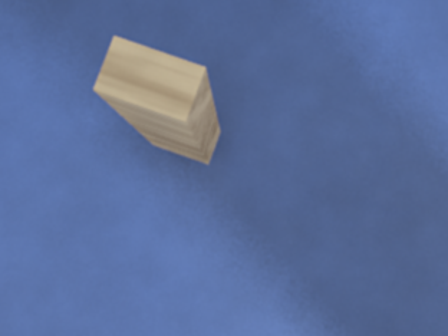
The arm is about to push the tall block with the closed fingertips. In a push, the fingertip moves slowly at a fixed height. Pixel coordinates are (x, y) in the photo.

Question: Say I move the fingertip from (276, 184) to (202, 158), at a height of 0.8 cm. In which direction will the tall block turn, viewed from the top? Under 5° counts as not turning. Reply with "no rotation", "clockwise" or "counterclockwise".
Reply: clockwise
